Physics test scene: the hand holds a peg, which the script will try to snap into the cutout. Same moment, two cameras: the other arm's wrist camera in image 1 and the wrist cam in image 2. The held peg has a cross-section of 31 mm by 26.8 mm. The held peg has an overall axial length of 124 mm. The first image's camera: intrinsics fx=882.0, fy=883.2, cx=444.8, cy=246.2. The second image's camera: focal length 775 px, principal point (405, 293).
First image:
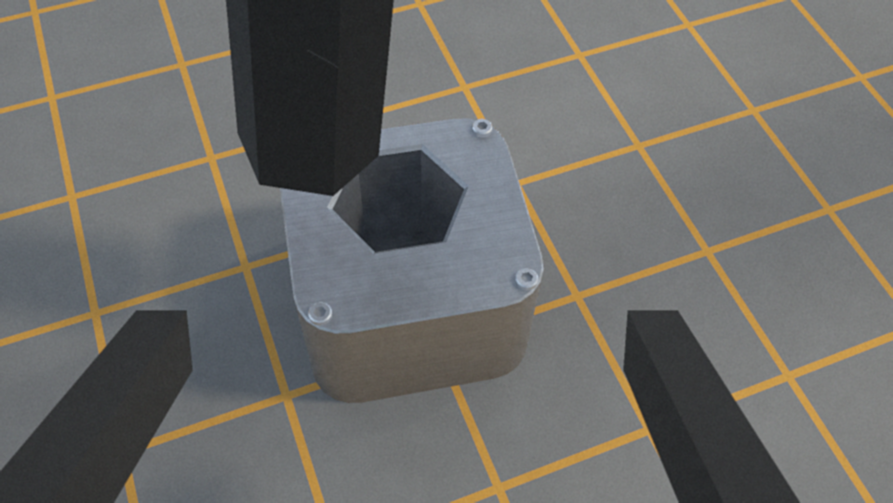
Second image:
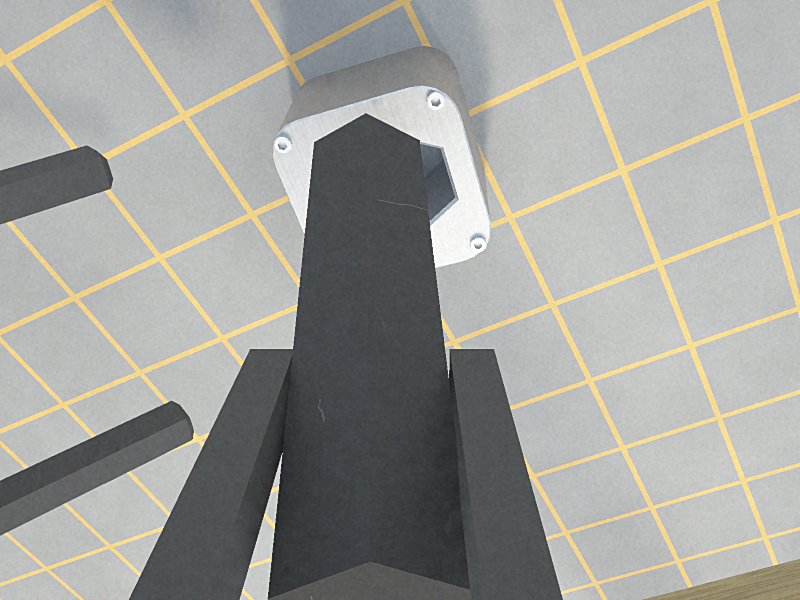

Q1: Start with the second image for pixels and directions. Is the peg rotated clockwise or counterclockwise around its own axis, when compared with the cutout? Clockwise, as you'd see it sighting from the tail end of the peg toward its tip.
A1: Clockwise
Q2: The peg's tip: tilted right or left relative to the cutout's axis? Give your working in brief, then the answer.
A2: Tip at (367, 167)
50 mm back along its center line: (369, 287)
If it were straight, that would be at (348, 267)
The difference has a component of 22.6 px right
At about 4.81 px/mm, that's 22.6 / 4.81 = 4.7 mm
Its tail end leans asin(4.7 / 50) = 5° that way, so its tip points left
Answer: Left
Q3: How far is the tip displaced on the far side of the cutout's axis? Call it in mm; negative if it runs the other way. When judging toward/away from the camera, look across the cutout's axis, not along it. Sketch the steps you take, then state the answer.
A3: The second image: tip at (367, 167), cutout at (402, 187)
The first image: tip at (308, 144), cutout at (398, 196)
Let g be the gap along the axis, d the offset away from the second image's camera, and s the offset to the right in the second image
s ≈ -10.2 mm
In the second image it looks -4.0 mm out along the axis: 0.43 g + 0.9 d + 0.05 s = -4.0
In the first image it looks 12.1 mm out along the axis: 0.59 g - 0.24 d + 0.77 s = 12.1
Solving: g = 27.0 mm, d = -16.8 mm
Answer: -16.8
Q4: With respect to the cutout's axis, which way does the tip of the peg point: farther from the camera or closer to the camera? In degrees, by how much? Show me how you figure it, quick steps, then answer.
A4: If it were straight, the peg would be seen about 25° from end-on
It's seen about 30° from end-on
Its tail end leans 30 - 25 = 5° farther from the camera, so its tip points closer to the camera
Answer: Closer, 5°
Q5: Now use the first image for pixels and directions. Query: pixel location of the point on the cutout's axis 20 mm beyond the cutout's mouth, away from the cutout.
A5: (396, 144)
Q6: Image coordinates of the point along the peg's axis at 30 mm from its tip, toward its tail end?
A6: (308, 35)
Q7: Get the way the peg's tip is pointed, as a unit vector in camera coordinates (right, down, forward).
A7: [-0.12, 0.60, 0.79]
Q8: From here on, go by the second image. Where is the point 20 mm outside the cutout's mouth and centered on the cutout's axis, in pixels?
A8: (399, 217)
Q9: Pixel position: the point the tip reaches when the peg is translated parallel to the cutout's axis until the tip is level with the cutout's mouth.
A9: (375, 129)
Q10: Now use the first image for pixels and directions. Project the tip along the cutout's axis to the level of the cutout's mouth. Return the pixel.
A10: (320, 215)
